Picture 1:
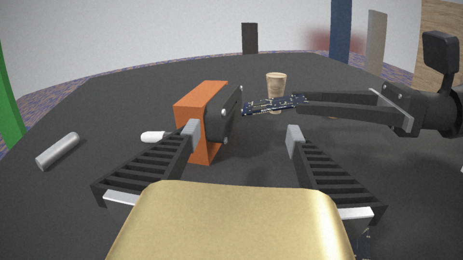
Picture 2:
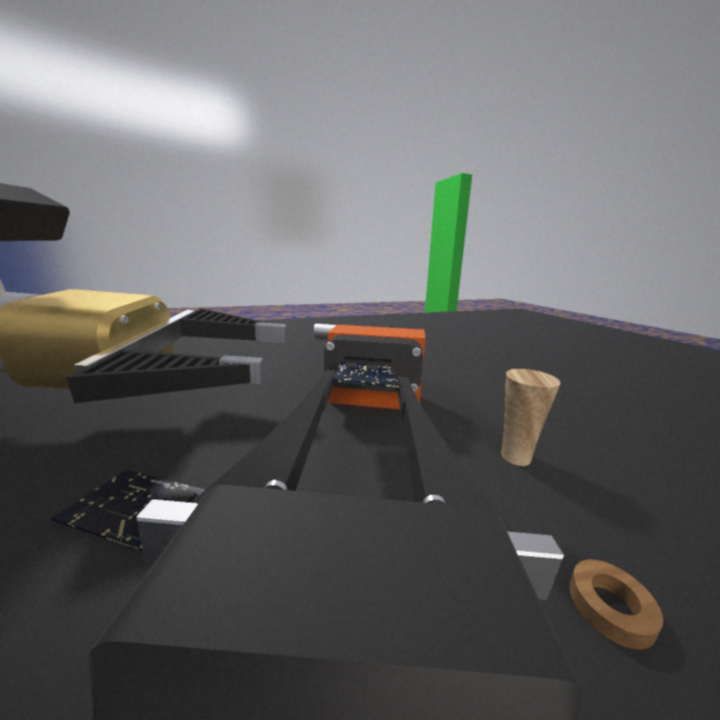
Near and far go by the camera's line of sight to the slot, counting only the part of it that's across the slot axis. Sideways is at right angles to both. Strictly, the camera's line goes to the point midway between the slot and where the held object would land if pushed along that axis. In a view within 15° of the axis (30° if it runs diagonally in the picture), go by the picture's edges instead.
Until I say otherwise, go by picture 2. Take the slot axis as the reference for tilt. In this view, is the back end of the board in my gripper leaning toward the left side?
No
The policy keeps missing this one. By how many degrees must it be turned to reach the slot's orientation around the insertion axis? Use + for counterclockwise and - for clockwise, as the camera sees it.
4°
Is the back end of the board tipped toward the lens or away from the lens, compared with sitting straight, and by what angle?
Toward the lens, 14°
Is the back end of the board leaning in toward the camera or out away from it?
toward
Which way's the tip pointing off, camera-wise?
Away from the camera.
